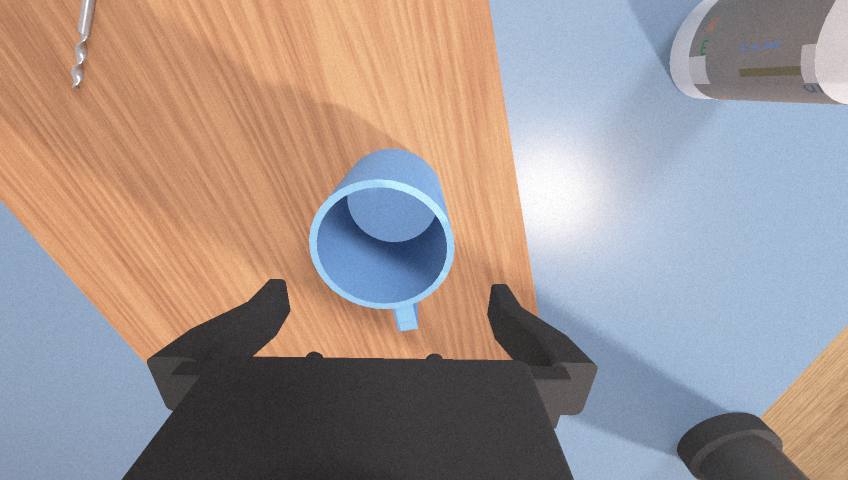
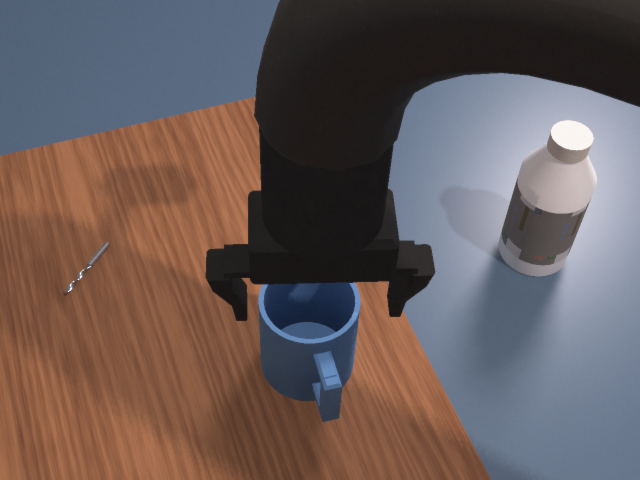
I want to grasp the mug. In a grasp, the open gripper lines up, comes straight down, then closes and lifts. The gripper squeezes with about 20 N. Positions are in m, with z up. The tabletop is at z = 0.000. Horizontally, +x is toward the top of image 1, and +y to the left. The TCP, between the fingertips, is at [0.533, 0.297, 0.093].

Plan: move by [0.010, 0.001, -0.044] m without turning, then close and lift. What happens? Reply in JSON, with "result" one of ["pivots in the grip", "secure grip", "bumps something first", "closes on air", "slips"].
{"result": "secure grip"}

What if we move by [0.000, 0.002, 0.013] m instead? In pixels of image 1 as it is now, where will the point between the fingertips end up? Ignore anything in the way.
[382, 316]

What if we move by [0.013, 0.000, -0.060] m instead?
[396, 222]

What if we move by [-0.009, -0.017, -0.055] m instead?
[424, 258]

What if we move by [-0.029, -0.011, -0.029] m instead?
[415, 309]

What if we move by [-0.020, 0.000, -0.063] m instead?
[398, 266]

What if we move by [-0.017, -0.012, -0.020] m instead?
[416, 302]

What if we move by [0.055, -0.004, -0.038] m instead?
[398, 161]

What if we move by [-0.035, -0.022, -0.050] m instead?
[433, 297]
